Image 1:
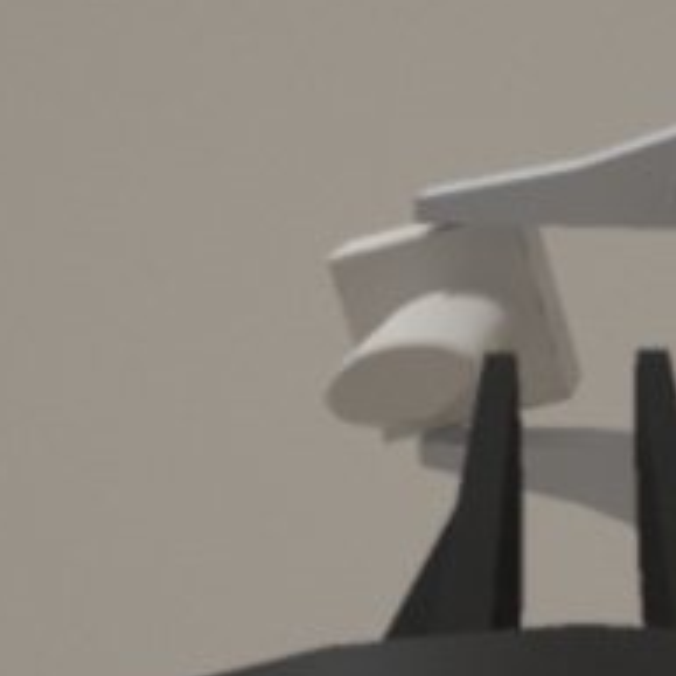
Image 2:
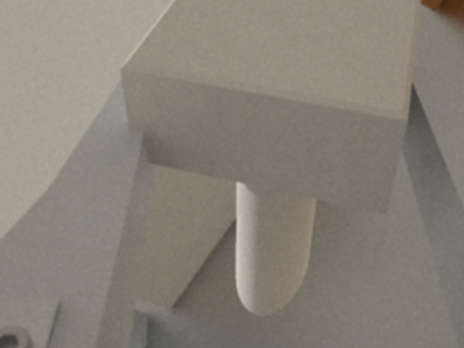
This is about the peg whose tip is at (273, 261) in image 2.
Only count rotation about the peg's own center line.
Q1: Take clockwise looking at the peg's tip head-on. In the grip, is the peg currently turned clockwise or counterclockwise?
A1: counterclockwise

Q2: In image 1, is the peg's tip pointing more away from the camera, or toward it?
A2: toward

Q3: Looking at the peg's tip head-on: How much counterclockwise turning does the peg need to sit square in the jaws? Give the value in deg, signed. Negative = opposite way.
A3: -16.0

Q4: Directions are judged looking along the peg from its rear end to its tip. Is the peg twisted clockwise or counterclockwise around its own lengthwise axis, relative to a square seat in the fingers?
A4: clockwise
